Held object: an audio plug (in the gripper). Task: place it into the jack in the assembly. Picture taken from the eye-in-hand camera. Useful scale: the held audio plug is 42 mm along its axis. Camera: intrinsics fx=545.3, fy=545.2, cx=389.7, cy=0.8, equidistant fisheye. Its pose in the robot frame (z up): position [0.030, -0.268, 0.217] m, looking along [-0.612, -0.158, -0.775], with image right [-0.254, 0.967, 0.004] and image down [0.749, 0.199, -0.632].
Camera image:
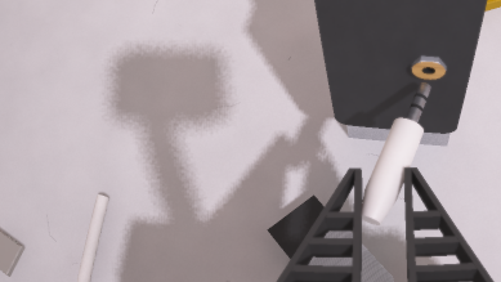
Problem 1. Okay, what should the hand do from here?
Swing the audio plug's back end 15° right, pivoting on its tip. Shift the audio plug 0.5 mm right and 5.0 mm closer to the camera. Then slide it straight in.

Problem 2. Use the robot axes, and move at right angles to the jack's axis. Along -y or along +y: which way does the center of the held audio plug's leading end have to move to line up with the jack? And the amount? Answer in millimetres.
+y, 0.4 mm

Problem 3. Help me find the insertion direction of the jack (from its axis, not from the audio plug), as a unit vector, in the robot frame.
[-0.99, -0.16, 0.00]

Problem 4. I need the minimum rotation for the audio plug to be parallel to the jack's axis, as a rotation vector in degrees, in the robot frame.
[0, 1, 15]

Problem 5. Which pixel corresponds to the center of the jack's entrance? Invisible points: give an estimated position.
[428, 70]

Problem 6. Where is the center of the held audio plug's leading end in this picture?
[425, 84]

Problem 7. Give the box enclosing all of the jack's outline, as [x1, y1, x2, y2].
[421, 66, 435, 74]

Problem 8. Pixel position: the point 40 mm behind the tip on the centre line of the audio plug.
[372, 213]

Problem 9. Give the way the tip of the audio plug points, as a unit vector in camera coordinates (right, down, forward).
[0.35, -0.72, 0.60]

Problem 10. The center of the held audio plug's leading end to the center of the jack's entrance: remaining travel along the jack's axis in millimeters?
1.5 mm

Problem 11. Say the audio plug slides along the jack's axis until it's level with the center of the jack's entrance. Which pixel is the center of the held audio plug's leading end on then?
[426, 80]

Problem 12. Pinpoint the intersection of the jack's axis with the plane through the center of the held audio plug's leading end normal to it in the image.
[428, 75]

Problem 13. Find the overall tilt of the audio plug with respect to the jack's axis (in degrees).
15°
